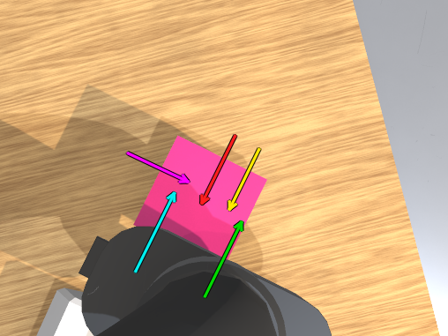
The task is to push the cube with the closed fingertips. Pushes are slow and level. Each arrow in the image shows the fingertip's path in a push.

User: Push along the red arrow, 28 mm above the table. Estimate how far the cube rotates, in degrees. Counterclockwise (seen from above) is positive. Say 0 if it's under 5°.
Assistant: 0
